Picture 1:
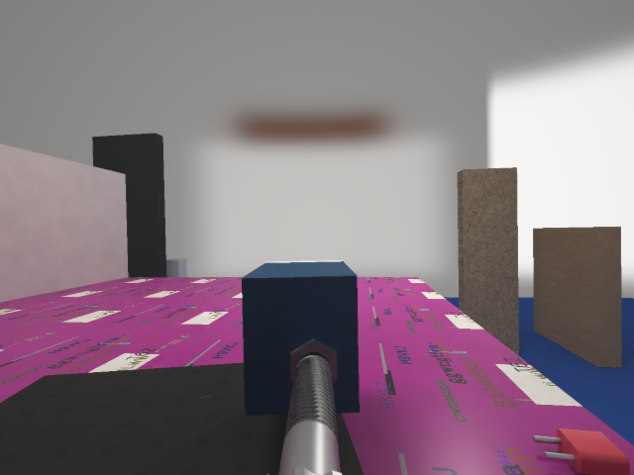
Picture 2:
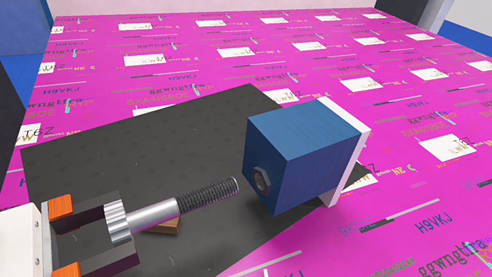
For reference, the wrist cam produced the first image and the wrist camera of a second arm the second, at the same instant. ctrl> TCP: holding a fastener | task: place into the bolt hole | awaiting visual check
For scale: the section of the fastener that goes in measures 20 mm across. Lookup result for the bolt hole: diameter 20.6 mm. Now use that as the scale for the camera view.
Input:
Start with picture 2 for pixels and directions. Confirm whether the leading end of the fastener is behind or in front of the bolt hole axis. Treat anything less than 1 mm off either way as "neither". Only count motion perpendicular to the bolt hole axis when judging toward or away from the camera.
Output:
In front
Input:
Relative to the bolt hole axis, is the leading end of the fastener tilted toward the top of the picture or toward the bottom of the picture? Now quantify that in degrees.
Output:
Down, 1°
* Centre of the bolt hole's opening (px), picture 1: [313, 367]
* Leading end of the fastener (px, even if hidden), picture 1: [313, 372]
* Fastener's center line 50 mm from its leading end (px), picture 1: [311, 424]
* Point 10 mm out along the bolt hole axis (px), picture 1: [313, 374]
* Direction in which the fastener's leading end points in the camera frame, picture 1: [0.00, -0.01, 1.00]
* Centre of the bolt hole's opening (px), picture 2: [259, 181]
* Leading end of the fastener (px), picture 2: [234, 185]
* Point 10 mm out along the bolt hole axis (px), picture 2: [251, 184]
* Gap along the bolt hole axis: 32.6 mm
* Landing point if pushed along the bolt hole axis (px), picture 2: [260, 175]
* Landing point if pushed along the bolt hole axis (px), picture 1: [313, 351]
